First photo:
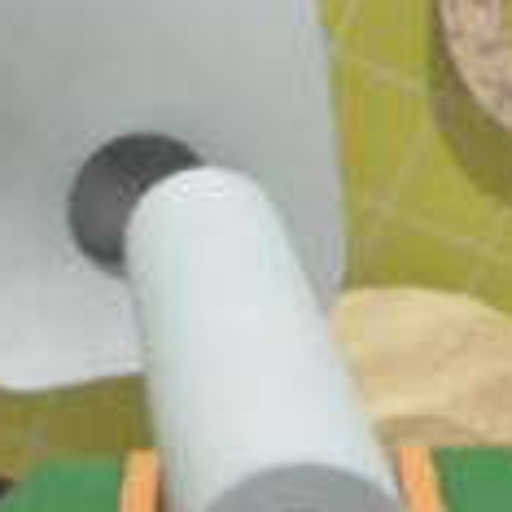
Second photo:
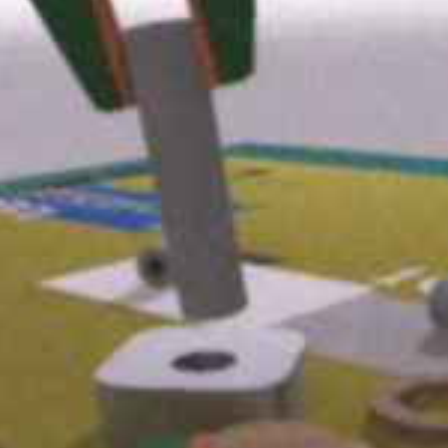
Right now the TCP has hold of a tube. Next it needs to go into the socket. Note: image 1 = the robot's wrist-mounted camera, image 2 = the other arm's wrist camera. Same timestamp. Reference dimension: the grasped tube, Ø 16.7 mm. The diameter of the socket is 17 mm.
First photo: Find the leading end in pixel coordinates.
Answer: (204, 246)

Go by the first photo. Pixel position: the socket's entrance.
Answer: (143, 209)

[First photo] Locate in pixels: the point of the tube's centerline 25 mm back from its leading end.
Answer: (231, 339)

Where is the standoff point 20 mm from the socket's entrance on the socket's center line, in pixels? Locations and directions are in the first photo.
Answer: (169, 247)

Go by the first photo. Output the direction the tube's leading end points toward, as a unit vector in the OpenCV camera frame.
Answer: [-0.09, -0.44, 0.89]

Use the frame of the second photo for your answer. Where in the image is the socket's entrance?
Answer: (204, 361)

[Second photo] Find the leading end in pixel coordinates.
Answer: (214, 308)

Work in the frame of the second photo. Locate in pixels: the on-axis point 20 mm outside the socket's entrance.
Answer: (198, 283)

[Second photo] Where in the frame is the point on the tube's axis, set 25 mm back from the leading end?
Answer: (195, 208)

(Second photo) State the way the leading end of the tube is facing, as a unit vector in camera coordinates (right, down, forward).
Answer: [0.12, 0.87, 0.48]

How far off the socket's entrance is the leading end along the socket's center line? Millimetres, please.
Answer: 14.5 mm

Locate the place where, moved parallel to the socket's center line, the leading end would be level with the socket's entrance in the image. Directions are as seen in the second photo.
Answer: (218, 364)

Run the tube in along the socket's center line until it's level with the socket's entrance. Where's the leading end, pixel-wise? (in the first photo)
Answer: (183, 219)

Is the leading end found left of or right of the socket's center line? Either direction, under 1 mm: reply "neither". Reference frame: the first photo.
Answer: Right

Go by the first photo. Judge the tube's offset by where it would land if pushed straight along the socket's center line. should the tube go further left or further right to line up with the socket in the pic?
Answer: further left

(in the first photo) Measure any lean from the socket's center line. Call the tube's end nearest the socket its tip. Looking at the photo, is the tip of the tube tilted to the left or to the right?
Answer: To the right.

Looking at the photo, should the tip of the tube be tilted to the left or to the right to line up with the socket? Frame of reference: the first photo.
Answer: To the left.

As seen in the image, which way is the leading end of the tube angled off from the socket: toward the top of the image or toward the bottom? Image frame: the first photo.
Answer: top

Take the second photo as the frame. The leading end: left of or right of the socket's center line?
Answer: Right

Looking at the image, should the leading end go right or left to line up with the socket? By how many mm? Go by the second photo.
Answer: Left, 3.5 mm
